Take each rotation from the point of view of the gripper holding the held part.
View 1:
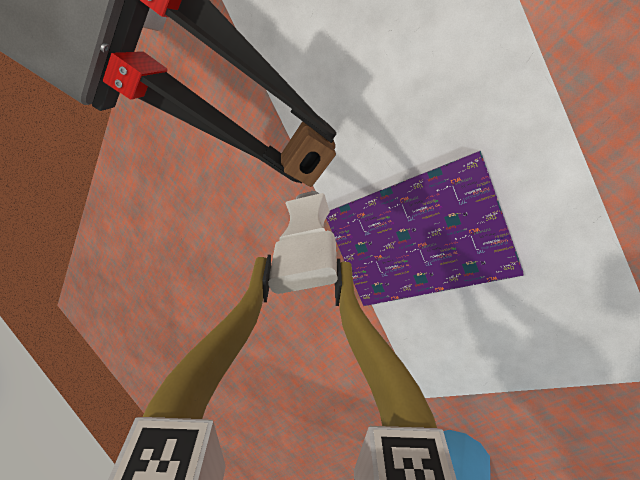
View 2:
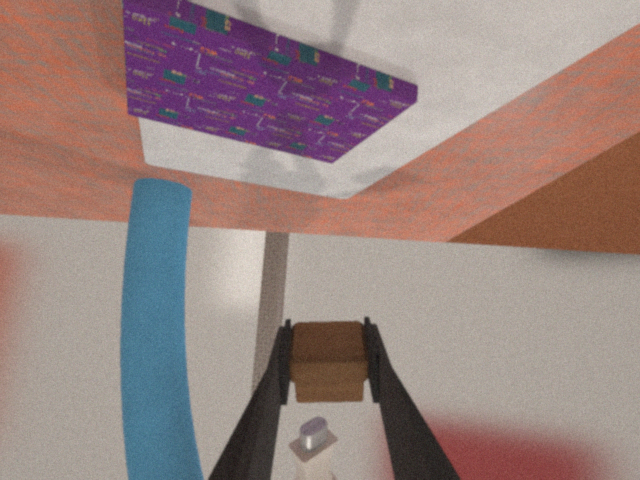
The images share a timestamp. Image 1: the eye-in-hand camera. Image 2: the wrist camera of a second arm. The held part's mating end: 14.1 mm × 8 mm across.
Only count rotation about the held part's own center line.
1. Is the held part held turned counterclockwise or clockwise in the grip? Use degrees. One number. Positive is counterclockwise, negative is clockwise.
18.9
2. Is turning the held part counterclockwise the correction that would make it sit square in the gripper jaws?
No
